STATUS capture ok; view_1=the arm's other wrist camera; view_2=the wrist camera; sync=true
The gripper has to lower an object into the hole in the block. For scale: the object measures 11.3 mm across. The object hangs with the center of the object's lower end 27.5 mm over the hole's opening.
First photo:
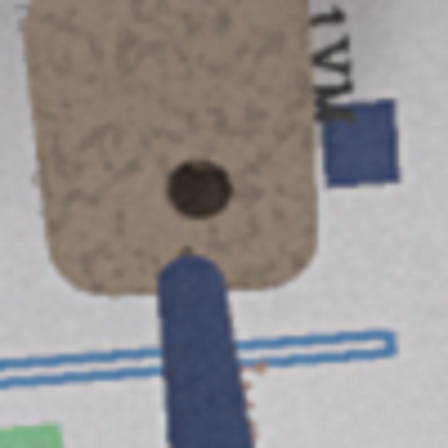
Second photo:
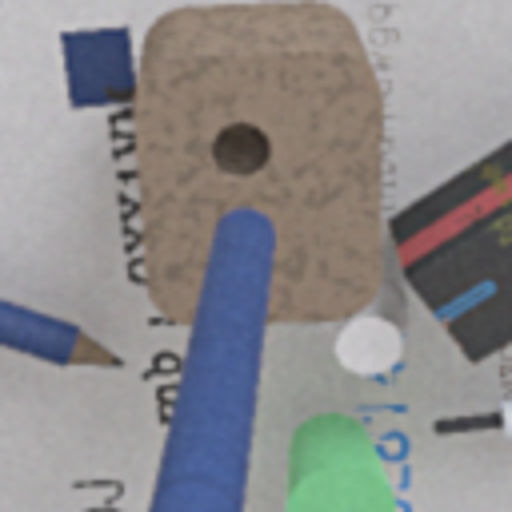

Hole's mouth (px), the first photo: (199, 190)
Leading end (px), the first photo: (186, 248)
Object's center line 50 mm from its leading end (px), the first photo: (205, 401)
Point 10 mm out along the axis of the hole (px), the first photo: (196, 210)
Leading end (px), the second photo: (250, 205)
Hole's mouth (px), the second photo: (241, 151)
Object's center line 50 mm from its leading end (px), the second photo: (228, 332)
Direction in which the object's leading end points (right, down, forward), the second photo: [0.11, -0.34, 0.93]
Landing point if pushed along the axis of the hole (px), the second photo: (245, 152)
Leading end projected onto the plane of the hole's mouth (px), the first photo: (194, 189)
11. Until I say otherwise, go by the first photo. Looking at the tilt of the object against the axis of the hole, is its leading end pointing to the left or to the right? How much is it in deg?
Left, 6 degrees
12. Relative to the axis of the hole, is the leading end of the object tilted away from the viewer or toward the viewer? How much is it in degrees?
0 degrees
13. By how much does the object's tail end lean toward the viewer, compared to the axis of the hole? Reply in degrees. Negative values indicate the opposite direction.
0
